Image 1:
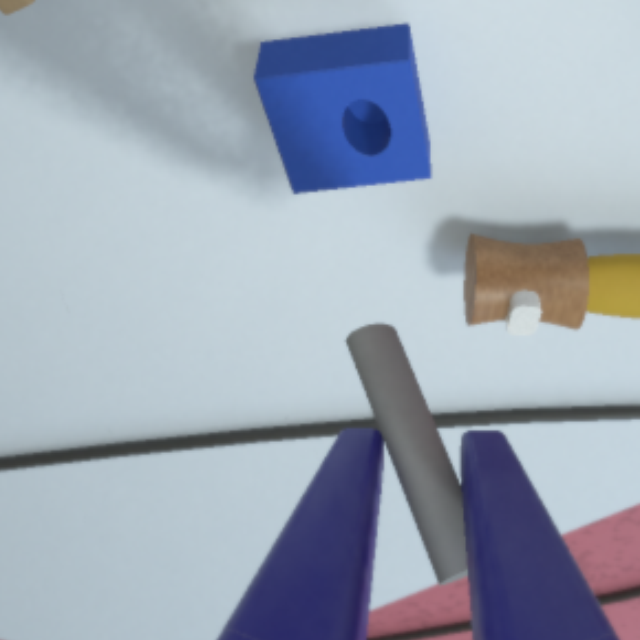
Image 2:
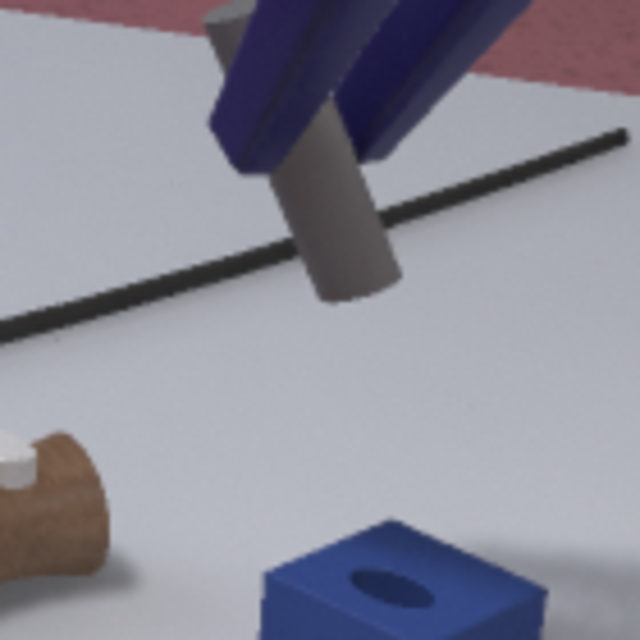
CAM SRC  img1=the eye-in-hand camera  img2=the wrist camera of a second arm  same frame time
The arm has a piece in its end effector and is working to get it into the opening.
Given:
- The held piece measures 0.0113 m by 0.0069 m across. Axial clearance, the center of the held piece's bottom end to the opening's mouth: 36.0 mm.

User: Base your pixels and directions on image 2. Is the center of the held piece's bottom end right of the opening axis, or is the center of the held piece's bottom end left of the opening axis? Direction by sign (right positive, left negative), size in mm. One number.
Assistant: -8
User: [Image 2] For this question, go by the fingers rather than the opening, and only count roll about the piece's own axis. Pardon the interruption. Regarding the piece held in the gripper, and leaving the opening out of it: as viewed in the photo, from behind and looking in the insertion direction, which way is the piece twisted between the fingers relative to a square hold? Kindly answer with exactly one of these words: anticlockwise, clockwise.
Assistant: anticlockwise
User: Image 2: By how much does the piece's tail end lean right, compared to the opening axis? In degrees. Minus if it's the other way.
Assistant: -26
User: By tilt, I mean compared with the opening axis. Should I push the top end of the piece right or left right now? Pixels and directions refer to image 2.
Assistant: Right
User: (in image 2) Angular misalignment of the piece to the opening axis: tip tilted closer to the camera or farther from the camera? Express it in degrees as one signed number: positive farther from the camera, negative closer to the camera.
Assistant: 4
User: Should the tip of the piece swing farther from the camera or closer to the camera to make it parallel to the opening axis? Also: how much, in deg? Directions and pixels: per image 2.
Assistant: Closer, 4°
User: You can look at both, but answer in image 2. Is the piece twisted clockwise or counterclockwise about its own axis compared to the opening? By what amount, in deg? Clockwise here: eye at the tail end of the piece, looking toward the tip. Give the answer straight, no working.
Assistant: Counterclockwise, 18°
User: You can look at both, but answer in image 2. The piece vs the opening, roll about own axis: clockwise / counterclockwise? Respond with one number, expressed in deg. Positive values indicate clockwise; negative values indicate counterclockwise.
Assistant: -18
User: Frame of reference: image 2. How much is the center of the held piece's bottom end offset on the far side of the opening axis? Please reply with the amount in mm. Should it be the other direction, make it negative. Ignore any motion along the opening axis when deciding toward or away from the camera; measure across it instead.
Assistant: 6
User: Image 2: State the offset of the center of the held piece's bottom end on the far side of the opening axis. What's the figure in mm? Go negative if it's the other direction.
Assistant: 6
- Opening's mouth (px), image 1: (366, 129)
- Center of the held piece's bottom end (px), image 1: (371, 336)
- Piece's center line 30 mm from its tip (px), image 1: (453, 541)
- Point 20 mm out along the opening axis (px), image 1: (362, 213)
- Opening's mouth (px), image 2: (392, 587)
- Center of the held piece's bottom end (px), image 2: (359, 286)
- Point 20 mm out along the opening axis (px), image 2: (408, 439)
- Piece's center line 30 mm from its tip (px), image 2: (260, 42)
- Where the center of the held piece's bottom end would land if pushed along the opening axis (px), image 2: (335, 560)
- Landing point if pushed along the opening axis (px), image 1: (376, 169)
